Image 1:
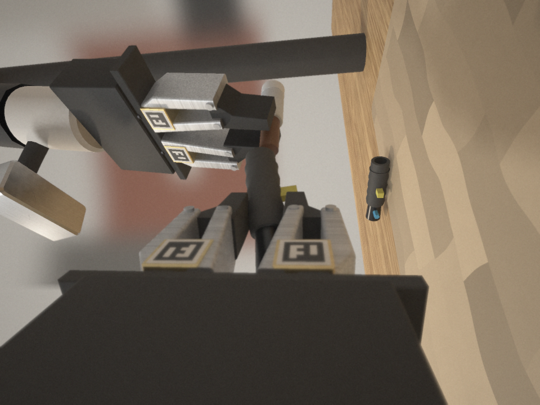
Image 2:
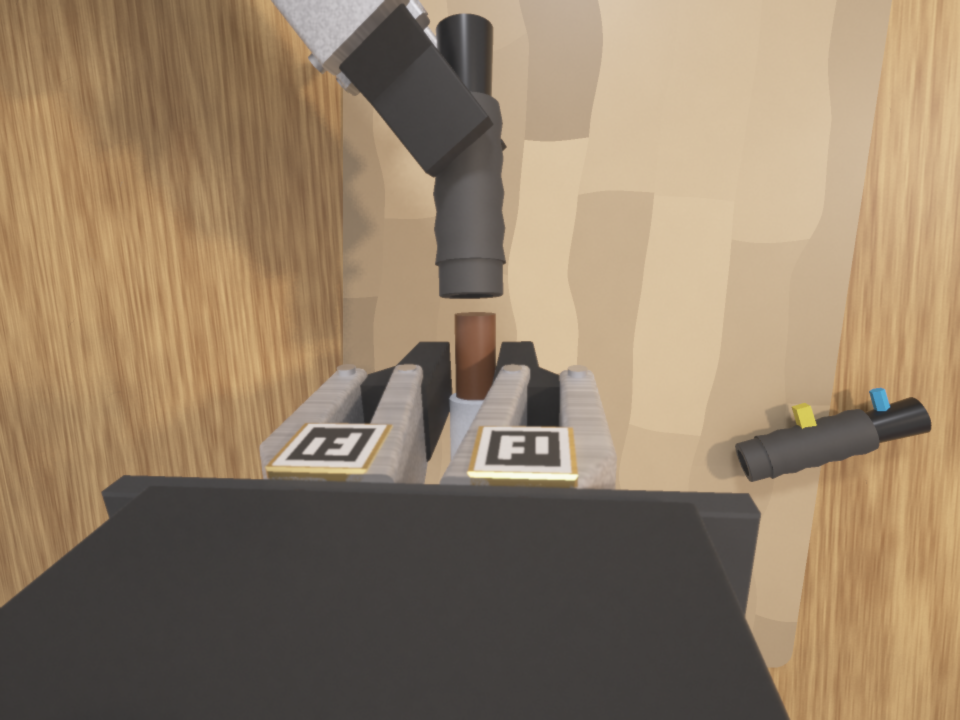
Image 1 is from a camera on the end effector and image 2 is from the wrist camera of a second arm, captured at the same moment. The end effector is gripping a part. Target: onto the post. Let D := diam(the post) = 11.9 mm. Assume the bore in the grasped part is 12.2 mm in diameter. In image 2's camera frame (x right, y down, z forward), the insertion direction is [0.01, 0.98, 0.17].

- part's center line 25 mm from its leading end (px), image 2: (469, 205)

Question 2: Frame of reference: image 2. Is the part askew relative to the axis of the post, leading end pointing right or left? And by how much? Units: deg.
right, 0.8 degrees
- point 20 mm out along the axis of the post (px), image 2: (474, 242)
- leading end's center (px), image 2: (471, 296)
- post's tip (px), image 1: (268, 150)

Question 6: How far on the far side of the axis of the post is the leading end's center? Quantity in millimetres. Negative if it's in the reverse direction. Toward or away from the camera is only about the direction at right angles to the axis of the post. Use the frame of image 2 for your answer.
-4.8

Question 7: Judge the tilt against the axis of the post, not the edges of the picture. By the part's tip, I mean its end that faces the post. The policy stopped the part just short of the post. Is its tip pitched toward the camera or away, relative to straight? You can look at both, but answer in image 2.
Its tip is pitched toward the camera.
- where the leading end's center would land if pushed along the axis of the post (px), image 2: (471, 315)
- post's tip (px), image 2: (475, 314)
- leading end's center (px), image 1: (260, 157)
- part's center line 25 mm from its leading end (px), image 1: (263, 190)
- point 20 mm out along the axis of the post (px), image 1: (267, 176)
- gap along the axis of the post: 5.4 mm
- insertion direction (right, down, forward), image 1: [0.05, -0.85, 0.53]
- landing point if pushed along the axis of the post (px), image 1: (260, 150)
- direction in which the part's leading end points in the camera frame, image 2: [0.03, 1.00, 0.02]

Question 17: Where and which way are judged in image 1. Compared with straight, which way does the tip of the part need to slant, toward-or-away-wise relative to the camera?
Toward the camera
